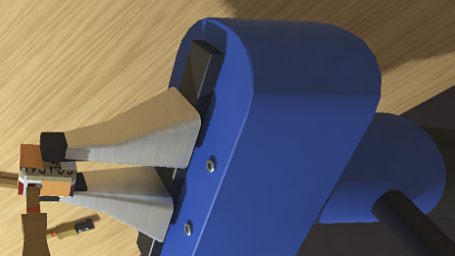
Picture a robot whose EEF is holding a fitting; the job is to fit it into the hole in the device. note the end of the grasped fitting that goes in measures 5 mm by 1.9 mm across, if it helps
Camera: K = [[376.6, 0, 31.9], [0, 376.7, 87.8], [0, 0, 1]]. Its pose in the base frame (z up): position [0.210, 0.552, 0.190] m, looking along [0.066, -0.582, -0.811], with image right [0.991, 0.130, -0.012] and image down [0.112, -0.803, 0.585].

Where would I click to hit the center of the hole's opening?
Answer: (34, 185)
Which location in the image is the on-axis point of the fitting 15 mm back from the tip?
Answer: (33, 218)
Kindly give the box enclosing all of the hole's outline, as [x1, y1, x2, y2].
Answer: [27, 182, 41, 188]
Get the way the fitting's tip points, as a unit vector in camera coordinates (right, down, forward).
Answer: [-0.04, -0.50, 0.87]
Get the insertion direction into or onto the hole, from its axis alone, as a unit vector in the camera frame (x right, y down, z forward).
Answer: [-0.01, -0.46, 0.89]
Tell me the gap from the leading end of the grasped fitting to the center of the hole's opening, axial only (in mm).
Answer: 5.4
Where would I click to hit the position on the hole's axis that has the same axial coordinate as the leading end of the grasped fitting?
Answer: (34, 195)
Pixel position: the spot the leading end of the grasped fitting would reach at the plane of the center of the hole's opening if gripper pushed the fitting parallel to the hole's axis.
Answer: (32, 178)
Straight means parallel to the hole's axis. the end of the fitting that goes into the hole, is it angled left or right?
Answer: left
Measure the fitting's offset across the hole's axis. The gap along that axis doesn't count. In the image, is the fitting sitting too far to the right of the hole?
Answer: No
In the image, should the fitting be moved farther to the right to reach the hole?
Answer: Yes
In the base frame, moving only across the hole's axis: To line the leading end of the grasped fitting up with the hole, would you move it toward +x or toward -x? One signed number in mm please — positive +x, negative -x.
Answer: 1.5
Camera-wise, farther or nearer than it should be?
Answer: Nearer
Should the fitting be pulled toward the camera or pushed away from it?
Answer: pushed
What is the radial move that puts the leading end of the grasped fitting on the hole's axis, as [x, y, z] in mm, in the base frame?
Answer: [1.5, -3.4, 0.5]
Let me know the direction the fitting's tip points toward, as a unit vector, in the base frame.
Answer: [-0.04, -0.11, -0.99]
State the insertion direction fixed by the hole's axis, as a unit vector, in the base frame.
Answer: [0.00, -0.15, -0.99]
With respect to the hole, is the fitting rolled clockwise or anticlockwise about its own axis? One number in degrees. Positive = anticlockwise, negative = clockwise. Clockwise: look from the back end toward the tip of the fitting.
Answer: 5
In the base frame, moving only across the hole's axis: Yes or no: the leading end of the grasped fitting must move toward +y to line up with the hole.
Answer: No
